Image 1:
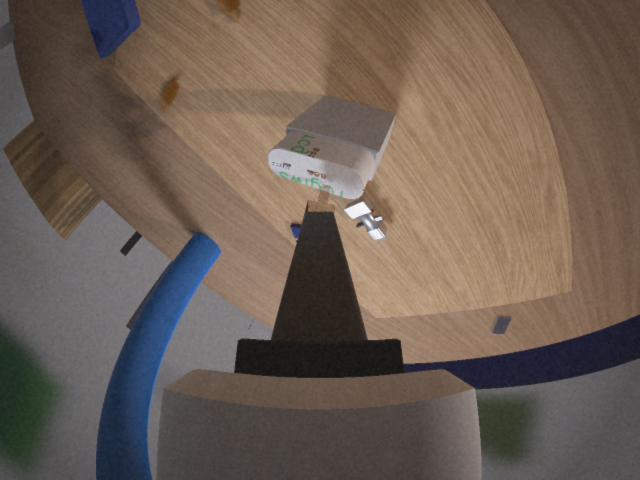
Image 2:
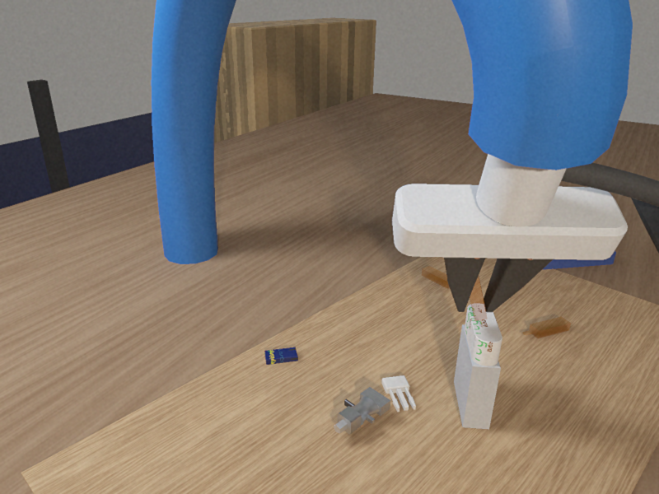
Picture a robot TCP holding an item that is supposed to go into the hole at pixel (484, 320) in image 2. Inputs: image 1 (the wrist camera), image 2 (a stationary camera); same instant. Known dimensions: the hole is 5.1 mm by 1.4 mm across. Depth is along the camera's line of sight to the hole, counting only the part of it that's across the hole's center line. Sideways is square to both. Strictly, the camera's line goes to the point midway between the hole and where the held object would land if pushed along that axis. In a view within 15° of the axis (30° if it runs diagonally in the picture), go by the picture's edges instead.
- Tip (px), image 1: (326, 185)
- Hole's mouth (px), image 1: (310, 171)
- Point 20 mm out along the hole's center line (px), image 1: (293, 194)
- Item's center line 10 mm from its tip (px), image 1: (322, 201)
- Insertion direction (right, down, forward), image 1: [0.39, -0.72, 0.57]
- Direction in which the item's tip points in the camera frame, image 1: [0.20, -0.92, 0.33]
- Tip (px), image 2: (482, 325)
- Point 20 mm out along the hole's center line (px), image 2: (488, 299)
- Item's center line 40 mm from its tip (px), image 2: (474, 288)
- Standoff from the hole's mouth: 1.9 mm
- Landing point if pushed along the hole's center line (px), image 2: (481, 327)
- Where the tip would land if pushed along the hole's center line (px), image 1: (327, 183)
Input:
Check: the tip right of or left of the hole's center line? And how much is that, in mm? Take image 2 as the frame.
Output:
Left, 1.4 mm
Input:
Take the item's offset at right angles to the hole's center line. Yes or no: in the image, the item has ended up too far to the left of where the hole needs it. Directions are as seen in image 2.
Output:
Yes
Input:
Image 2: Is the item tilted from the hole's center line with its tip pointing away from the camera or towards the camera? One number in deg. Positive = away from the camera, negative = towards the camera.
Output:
16
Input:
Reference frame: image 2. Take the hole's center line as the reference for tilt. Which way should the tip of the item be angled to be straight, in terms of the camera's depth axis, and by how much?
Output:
Toward the camera, 16°
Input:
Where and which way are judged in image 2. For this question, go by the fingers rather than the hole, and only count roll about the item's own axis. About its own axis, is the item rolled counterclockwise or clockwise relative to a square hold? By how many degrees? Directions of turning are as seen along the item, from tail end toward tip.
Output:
Hard to tell from this view: probably between 31° clockwise and 3° counterclockwise. A closer look or another angle would help.
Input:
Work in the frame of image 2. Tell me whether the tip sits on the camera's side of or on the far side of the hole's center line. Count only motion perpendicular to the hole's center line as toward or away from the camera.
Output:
Camera's side
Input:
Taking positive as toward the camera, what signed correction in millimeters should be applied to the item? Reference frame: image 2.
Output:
-10.9 mm
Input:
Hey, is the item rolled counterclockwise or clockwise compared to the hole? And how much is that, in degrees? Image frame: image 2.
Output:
Can't tell exactly from this view: somewhere between 25° clockwise and 10° counterclockwise. A closer look or another angle would help.
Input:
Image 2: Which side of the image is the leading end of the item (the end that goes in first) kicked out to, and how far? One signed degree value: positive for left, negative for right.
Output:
-14°
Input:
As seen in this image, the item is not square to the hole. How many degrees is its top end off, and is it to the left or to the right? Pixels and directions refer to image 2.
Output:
14 degrees, to the left
